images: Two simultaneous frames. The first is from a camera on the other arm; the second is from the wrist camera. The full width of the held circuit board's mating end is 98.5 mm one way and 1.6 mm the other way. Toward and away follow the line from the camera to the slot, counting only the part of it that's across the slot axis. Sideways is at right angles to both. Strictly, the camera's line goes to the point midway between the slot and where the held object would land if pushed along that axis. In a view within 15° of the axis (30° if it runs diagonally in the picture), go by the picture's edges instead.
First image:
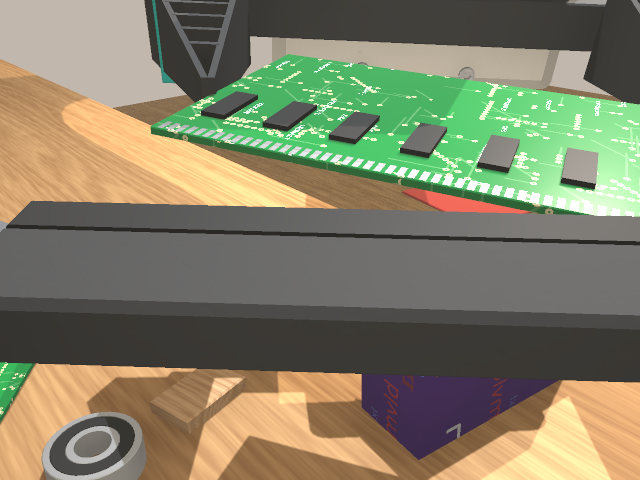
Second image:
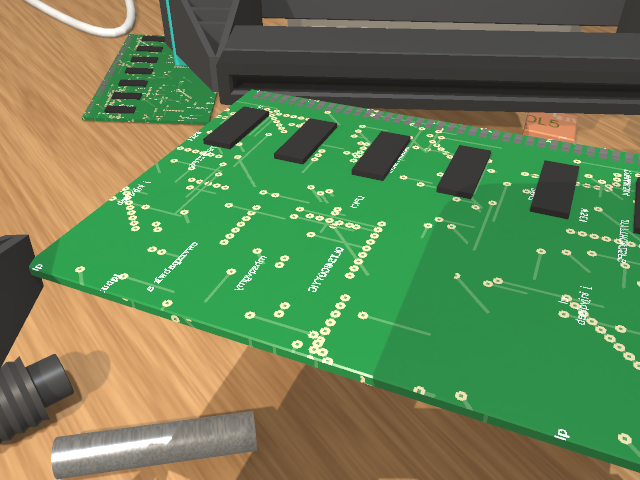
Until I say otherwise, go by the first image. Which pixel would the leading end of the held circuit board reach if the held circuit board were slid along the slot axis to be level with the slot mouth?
(403, 236)
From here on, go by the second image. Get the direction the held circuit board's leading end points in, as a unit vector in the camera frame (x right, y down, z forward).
[0.40, -0.55, 0.73]
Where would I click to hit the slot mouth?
(472, 90)
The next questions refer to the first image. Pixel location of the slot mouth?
(405, 239)
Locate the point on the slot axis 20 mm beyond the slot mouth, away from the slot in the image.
(395, 181)
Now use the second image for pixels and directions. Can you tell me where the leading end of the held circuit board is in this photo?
(490, 132)
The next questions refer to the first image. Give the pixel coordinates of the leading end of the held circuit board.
(393, 179)
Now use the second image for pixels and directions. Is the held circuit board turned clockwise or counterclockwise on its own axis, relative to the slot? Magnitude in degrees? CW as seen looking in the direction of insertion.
counterclockwise, 1°
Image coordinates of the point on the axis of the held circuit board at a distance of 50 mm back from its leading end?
(408, 306)
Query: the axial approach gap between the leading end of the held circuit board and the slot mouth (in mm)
19.4 mm
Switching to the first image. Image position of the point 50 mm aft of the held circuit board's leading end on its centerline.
(455, 97)
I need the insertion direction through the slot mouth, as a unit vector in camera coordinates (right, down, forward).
[-0.03, 0.50, -0.87]
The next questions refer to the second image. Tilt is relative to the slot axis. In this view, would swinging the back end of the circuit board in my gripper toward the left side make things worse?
Yes
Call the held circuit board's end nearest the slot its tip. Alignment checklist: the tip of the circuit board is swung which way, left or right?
right
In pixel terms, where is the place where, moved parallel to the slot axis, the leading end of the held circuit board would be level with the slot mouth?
(474, 88)
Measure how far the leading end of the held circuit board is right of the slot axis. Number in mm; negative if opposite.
0.6
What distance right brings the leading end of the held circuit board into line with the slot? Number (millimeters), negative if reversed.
-0.6
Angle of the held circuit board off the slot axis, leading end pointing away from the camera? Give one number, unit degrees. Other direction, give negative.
10
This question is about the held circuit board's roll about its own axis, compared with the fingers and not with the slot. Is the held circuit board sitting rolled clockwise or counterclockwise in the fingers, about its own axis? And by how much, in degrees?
0°
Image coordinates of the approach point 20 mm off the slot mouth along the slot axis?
(487, 136)
